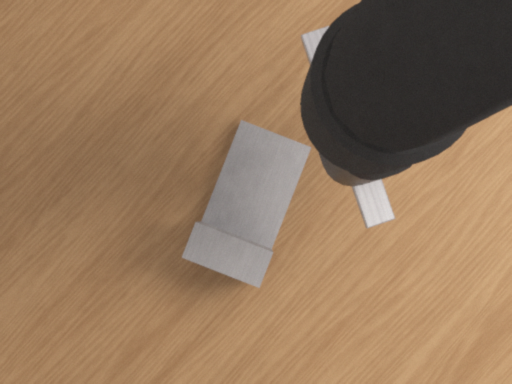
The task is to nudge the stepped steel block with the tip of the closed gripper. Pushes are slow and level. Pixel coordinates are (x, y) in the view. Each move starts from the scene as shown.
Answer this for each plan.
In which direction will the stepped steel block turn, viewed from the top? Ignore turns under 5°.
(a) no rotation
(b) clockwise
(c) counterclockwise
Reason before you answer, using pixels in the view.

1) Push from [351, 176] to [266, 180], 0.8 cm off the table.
Center of mass: [240, 224]
Looking along the push, its line passes 2.6 cm right of the center of mass.
Pushing on the right turns it counterclockwise.
Answer: c

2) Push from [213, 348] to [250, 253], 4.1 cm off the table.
Center of mass: [240, 224]
Looking along the push, its line passes 1.2 cm right of the center of mass.
Pushing on the right turns it counterclockwise.
Answer: c

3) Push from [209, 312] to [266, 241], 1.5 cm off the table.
Center of mass: [240, 224]
Looking along the push, its line passes 1.9 cm right of the center of mass.
Pushing on the right turns it counterclockwise.
Answer: c

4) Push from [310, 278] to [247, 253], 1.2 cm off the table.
Center of mass: [240, 224]
Looking along the push, its line passes 1.5 cm left of the center of mass.
Pushing on the left turns it clockwise.
Answer: b

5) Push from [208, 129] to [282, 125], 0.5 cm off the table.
Center of mass: [240, 224]
Looking along the push, its line passes 6.1 cm left of the center of mass.
Pushing on the left turns it clockwise.
Answer: b

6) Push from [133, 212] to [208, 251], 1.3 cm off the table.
Center of mass: [240, 224]
Looking along the push, its line passes 2.3 cm right of the center of mass.
Pushing on the right turns it counterclockwise.
Answer: c

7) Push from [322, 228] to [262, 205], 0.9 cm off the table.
Center of mass: [240, 224]
Looking along the push, its line passes 1.6 cm right of the center of mass.
Pushing on the right turns it counterclockwise.
Answer: c
